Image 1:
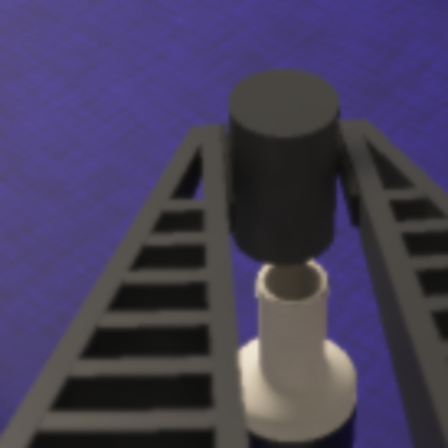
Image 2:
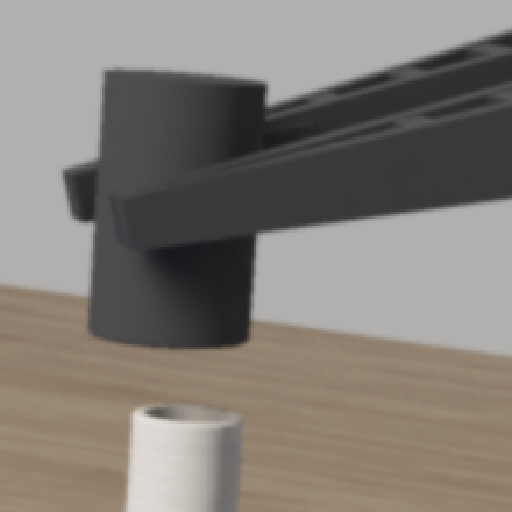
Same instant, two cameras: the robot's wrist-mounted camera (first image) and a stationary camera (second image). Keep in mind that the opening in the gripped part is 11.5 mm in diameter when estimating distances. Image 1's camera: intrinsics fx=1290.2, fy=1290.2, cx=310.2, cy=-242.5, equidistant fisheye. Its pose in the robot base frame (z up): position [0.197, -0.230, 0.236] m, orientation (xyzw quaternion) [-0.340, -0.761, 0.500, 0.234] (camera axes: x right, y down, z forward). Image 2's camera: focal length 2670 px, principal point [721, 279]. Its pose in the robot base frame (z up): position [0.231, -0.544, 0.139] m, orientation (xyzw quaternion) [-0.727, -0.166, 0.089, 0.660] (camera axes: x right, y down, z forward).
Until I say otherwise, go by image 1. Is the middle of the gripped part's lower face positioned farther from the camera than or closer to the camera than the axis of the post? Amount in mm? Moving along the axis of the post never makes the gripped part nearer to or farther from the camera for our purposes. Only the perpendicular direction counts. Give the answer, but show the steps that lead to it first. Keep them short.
Image 1: lower end at [283, 231], post at [292, 280]
Image 2: lower end at [168, 336], post at [189, 414]
Let g be the gap along the axis, d the offset away from image 1's camera, and s the offset to the right in image 1
s ≈ -1.5 mm
In image 1 it looks 7.4 mm out along the axis: 0.69 g + 0.72 d = 7.4
In image 2 it looks 7.4 mm out along the axis: 0.98 g - 0.03 d + 0.17 s = 7.4
Solving: g = 7.9 mm, d = 2.7 mm
Final answer: 2.7 mm farther
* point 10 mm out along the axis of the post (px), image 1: [293, 233]
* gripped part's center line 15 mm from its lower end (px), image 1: [283, 156]
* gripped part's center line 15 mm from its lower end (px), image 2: [179, 182]
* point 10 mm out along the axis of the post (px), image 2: [196, 313]
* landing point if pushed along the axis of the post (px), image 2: [163, 416]
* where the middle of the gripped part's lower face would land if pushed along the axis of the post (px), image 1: [283, 267]
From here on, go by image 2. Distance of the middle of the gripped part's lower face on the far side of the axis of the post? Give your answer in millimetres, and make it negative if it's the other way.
-1.9
